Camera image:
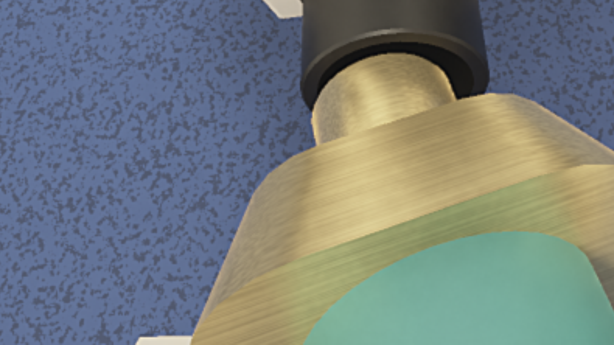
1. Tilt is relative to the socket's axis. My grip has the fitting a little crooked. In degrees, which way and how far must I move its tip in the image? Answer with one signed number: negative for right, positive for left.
-11°
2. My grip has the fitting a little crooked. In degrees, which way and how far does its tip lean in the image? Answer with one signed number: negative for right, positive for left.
11°
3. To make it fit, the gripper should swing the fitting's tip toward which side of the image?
Right
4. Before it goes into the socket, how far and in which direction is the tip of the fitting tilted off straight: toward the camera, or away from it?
10° away from the camera
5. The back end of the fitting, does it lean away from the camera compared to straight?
No
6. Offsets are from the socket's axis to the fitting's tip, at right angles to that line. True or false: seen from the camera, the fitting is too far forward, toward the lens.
True
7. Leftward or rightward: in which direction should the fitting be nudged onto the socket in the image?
Rightward
